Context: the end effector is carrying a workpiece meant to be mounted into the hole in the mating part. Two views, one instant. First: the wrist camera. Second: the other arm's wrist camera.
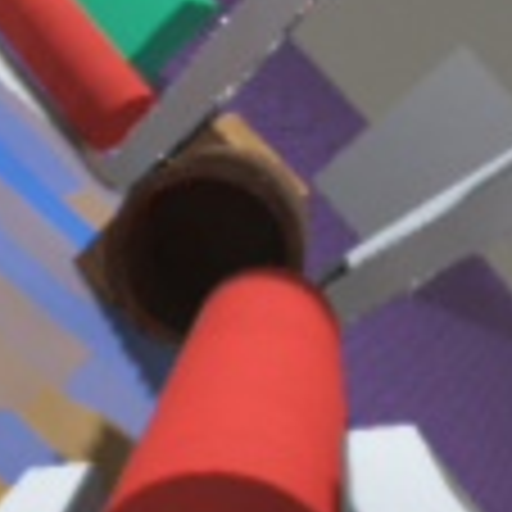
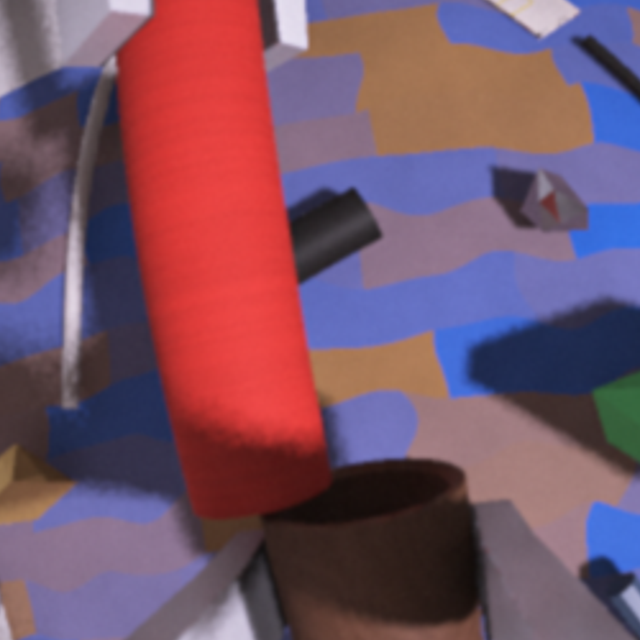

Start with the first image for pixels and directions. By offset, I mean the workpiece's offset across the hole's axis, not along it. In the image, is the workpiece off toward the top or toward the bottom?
Bottom
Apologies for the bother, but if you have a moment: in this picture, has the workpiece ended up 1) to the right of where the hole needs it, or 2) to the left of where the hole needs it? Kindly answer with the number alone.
1
